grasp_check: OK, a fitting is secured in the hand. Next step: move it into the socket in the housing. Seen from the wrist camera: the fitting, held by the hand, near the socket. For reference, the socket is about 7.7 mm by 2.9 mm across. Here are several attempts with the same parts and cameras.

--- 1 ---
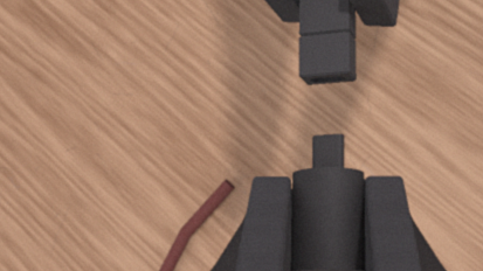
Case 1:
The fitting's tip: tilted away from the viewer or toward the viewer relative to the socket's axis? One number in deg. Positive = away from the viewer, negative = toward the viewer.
0

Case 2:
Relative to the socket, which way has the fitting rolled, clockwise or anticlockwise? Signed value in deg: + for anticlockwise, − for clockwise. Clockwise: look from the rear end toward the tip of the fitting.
0
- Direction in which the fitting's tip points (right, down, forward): [0.00, -0.96, 0.29]

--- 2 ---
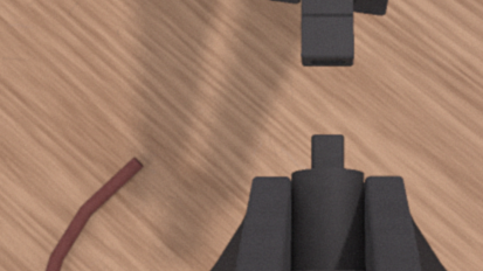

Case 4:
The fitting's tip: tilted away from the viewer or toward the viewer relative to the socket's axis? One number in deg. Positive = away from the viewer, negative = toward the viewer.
0

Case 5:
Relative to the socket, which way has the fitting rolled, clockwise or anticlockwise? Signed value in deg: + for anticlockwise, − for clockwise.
0
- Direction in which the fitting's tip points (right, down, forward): [0.00, -0.96, 0.28]

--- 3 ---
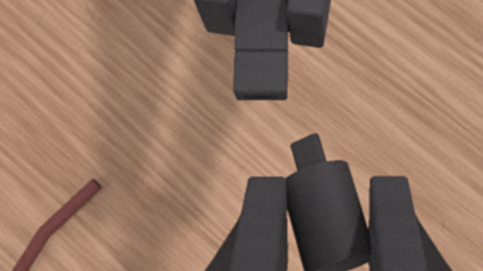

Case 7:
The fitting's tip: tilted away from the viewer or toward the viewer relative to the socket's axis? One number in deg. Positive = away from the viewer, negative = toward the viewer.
8

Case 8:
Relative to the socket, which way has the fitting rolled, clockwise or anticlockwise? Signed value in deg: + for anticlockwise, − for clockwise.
26
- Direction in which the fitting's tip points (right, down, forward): [-0.27, -0.89, 0.37]
